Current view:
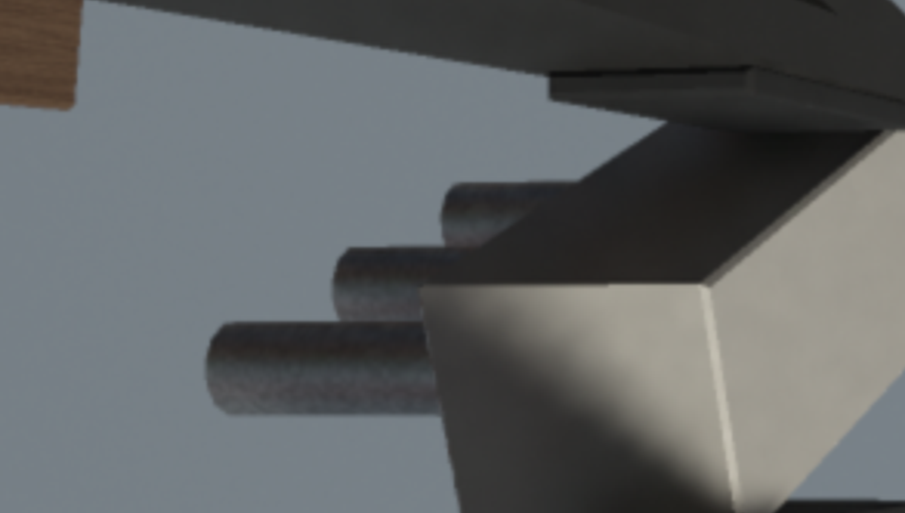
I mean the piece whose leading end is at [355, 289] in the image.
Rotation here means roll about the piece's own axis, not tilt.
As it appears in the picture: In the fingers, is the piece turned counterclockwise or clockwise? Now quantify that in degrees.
counterclockwise, 20°
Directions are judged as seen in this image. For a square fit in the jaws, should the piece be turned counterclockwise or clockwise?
clockwise
